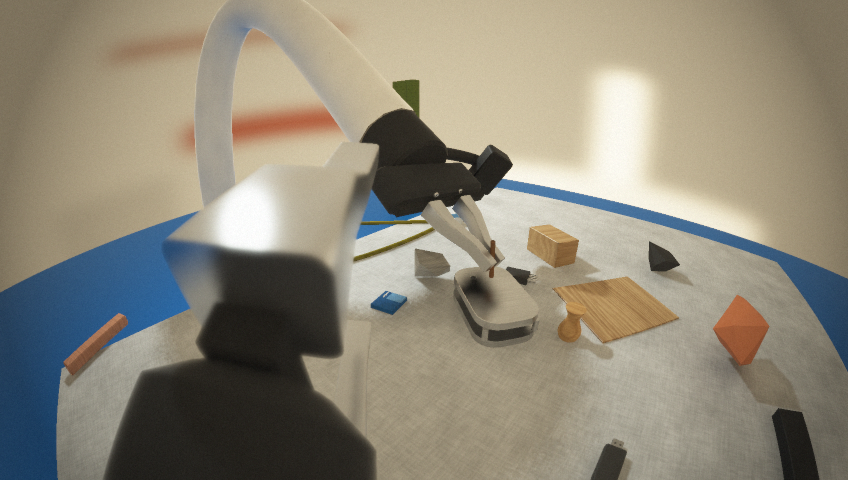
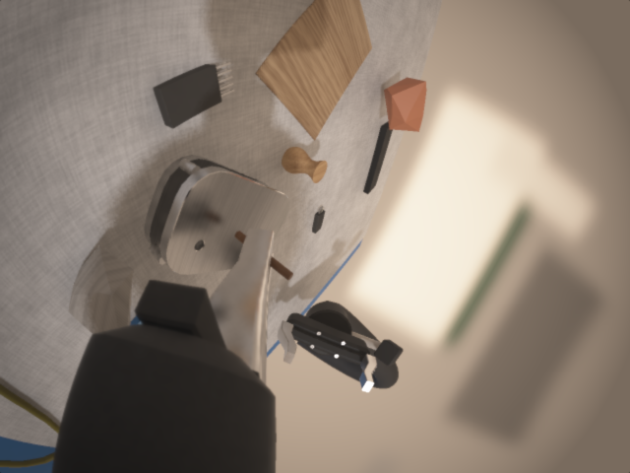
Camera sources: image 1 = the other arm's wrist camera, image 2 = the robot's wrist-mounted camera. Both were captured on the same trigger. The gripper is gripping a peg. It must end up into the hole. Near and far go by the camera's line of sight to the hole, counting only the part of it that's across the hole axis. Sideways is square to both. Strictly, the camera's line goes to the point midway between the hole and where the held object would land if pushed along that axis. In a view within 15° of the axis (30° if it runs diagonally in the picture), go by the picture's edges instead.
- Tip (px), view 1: (491, 277)
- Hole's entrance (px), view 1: (473, 277)
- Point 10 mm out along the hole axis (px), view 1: (474, 267)
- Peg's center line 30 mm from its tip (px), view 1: (492, 246)
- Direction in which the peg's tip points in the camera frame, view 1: [0.06, 0.88, 0.46]
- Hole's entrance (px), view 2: (199, 245)
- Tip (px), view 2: (237, 233)
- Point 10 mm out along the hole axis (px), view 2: (212, 256)
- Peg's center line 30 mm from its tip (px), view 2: (281, 269)
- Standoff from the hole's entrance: 7.1 mm
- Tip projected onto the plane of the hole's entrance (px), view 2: (228, 227)
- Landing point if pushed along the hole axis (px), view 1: (490, 284)

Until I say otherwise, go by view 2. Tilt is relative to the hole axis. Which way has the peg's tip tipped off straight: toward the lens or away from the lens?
Toward the lens, by 5°.

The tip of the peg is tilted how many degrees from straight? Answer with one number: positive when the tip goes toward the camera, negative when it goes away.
+5°

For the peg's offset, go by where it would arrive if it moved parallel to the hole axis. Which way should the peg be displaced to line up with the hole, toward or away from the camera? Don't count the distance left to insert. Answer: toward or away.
toward

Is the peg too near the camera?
No
